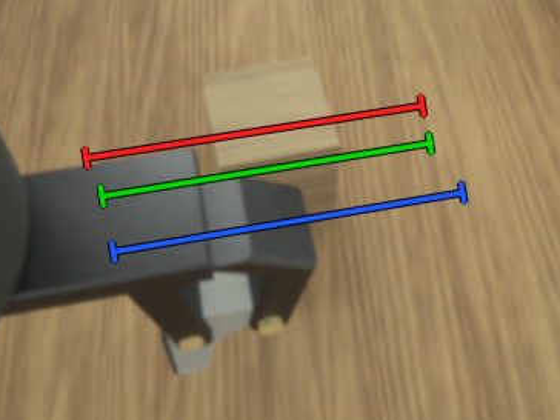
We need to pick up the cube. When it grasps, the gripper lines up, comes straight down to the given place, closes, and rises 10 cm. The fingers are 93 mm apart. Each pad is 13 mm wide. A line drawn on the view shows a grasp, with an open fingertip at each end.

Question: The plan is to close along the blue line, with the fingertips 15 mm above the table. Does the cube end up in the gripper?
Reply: No.
